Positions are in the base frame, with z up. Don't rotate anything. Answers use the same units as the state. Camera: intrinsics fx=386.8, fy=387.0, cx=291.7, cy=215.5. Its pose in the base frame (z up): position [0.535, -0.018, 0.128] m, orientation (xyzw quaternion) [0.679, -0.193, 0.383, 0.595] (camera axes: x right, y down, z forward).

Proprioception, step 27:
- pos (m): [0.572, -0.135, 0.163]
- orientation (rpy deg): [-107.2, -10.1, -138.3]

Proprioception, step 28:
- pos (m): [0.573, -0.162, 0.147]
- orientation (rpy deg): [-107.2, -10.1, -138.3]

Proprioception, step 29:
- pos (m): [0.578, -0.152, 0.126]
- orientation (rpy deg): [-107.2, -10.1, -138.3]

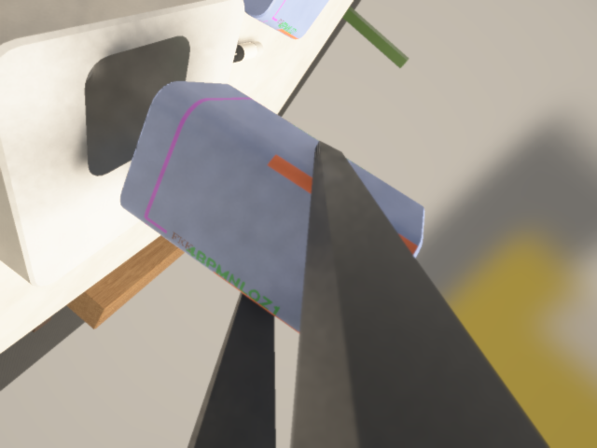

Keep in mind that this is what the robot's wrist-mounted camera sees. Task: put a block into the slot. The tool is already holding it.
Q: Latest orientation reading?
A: [-107.2, -10.1, -138.3]

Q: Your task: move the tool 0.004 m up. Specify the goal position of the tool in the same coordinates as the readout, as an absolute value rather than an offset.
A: [0.578, -0.152, 0.130]

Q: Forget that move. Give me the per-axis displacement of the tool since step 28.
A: [0.005, 0.010, -0.021]
